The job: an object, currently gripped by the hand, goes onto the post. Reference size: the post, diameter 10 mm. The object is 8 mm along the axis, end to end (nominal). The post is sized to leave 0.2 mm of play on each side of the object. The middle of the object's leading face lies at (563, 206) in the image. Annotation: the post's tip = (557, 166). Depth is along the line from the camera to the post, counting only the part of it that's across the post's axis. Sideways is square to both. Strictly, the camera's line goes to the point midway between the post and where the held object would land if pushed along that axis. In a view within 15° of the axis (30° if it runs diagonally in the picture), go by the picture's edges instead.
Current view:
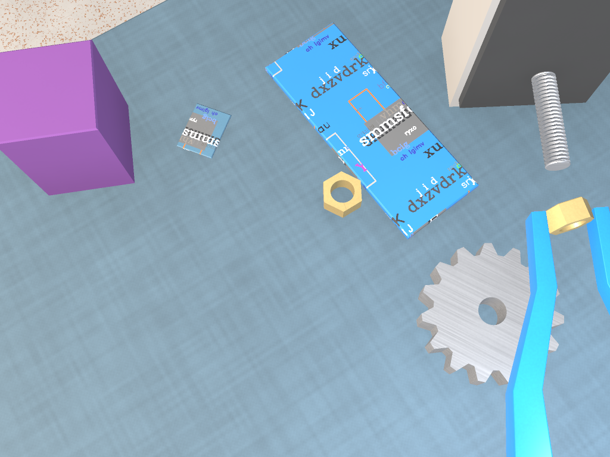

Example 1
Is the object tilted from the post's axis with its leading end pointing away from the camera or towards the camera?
towards

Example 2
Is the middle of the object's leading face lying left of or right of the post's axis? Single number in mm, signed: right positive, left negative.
-0.1
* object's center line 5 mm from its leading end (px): (569, 217)
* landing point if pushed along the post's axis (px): (557, 166)

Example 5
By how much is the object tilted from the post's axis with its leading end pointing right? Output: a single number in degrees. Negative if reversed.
-13

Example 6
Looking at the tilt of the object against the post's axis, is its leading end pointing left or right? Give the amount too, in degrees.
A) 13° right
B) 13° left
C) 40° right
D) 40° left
B
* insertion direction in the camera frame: [-0.04, -0.95, 0.30]
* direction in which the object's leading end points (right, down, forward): [-0.29, -0.92, 0.28]
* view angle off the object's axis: 79°
